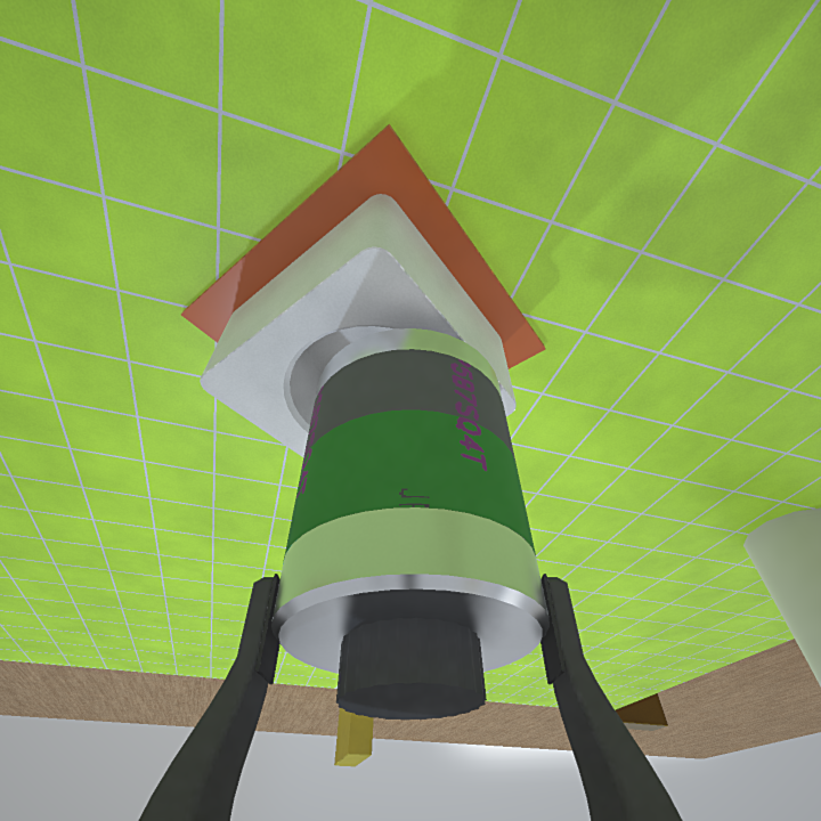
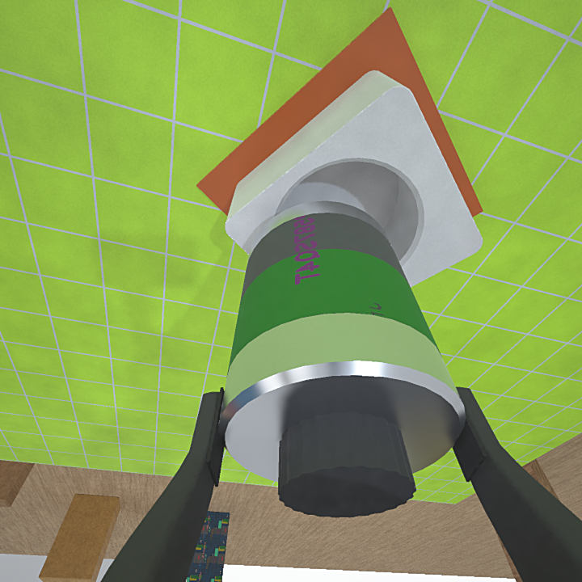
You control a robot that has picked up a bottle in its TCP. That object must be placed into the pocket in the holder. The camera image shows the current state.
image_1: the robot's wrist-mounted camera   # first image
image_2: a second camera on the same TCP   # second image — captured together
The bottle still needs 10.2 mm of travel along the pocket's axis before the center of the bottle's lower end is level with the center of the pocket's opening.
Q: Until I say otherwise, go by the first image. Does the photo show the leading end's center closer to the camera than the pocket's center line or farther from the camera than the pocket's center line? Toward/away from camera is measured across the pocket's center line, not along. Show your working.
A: The first image: leading end at [408, 399], pocket at [374, 399]
The second image: leading end at [319, 265], pocket at [347, 234]
Let g be the gap along the axis, d the offset away from the first image's camera, and s the offset to the right in the first image
s ≈ 12.8 mm
In the first image it looks -1.1 mm out along the axis: 0.69 g + 0.72 d - 0.04 s = -1.1
In the second image it looks 9.6 mm out along the axis: 0.53 g - 0.79 d - 0.32 s = 9.6
Solving: g = 10.1 mm, d = -10.5 mm
Final answer: closer

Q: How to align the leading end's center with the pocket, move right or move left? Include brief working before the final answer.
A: Leading end at [408, 399], pocket at [374, 399]
Gap along the axis ≈ 10.2 mm
Pushed straight in, it lands at [408, 380]
Its miss has a component of 33.5 px right
Scale that way ≈ 2.62 px/mm
Offset = 33.5 / 2.62 = 12.8 mm
Final answer: left

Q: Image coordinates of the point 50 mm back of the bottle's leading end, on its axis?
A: [409, 522]

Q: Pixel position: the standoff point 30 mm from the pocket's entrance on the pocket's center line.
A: [369, 459]

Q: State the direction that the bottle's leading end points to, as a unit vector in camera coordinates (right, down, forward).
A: [-0.01, -0.71, 0.70]

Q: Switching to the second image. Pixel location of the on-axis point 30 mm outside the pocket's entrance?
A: [358, 274]

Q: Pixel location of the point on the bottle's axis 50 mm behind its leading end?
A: [329, 350]

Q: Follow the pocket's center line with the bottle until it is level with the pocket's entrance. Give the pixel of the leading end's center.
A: [317, 253]

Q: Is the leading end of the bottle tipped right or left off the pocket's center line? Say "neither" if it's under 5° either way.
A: neither
